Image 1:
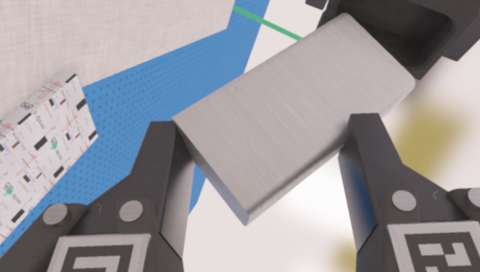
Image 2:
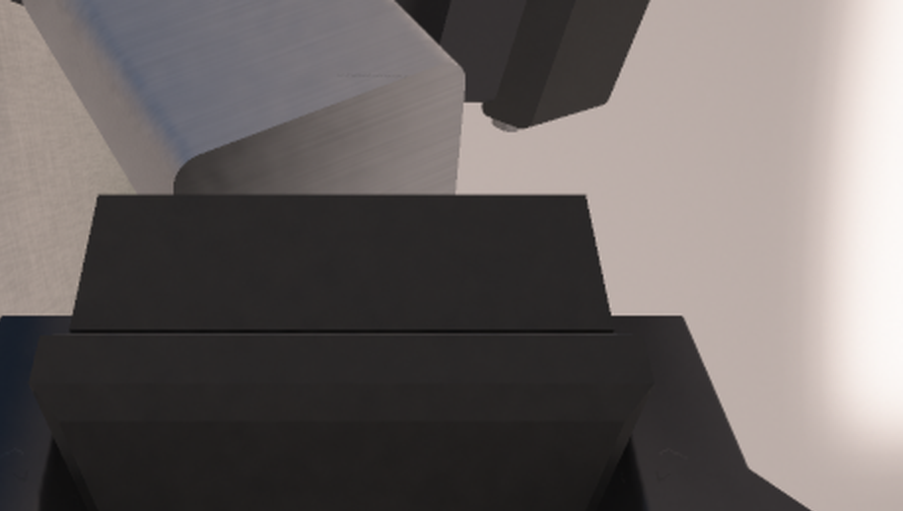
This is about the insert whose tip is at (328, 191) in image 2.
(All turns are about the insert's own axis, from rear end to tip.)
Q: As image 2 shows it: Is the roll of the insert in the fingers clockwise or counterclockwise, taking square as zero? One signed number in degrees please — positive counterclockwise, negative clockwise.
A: 12.1
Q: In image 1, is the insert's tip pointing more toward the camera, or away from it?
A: away
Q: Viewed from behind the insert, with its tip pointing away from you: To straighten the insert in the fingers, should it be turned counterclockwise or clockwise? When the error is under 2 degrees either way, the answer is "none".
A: counterclockwise
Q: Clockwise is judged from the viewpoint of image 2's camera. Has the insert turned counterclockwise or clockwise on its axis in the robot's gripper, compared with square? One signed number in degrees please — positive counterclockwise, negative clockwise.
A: 12.1
